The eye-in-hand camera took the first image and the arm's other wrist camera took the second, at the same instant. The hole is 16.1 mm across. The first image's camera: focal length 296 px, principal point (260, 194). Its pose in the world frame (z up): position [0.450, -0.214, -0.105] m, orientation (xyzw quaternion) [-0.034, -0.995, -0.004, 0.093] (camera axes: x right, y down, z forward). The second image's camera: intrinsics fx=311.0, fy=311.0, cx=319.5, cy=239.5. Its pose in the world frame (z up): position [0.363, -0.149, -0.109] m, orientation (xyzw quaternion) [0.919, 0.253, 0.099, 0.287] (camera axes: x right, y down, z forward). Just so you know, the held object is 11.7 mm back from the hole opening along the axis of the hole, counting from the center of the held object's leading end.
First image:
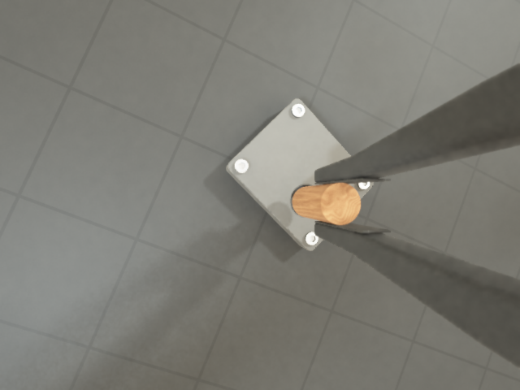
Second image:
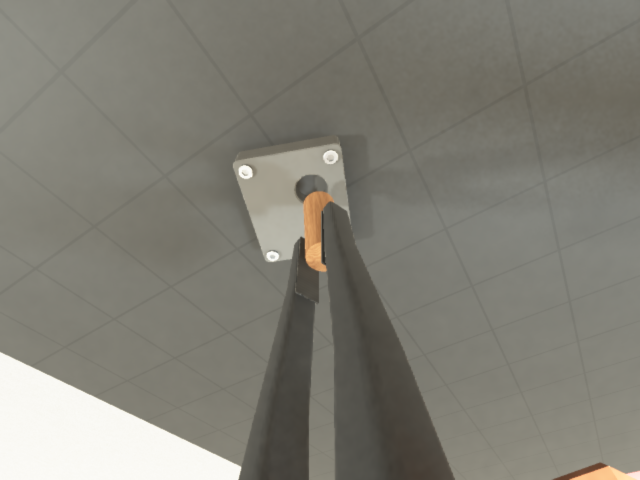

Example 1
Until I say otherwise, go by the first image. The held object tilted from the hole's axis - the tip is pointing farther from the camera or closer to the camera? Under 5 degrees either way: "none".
none
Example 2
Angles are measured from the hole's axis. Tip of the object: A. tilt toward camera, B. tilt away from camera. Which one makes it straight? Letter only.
A
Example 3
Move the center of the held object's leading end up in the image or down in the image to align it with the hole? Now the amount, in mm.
0 mm
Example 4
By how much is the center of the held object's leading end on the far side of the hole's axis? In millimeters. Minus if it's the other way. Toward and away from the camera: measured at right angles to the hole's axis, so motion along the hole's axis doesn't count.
-4
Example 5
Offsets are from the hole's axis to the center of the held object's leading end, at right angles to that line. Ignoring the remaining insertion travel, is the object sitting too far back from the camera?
No.
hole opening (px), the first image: (306, 200)
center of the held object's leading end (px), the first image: (307, 201)
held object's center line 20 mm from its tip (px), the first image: (322, 202)
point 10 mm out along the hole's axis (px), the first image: (313, 201)
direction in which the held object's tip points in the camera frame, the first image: [-0.15, 0.01, 0.99]
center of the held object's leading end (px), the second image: (318, 205)
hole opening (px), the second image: (311, 190)
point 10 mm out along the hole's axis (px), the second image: (312, 199)
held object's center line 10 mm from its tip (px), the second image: (320, 216)
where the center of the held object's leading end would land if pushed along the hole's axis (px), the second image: (318, 193)
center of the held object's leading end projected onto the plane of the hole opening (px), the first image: (299, 201)
